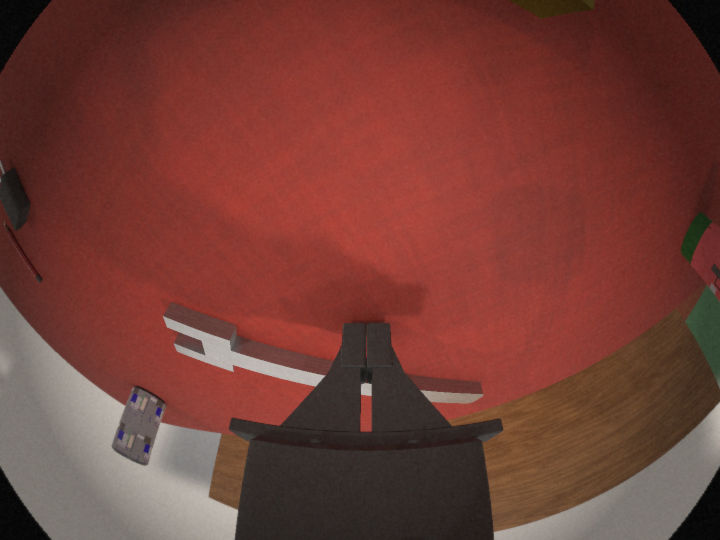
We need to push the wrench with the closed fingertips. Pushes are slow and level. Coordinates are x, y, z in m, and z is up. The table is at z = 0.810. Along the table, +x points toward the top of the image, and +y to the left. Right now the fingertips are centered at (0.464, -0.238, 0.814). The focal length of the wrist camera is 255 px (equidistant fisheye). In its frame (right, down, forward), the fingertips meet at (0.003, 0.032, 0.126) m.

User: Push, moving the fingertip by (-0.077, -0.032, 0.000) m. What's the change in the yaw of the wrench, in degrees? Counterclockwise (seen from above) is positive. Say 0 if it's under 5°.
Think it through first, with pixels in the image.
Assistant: The push goes from (366, 333) to (406, 391).
In the image, it goes mostly down.
The center of mass is at (326, 374).
The push's line passes right of the center of mass.
Pushing down, right of the center of mass, turns it clockwise.
Answer: -14
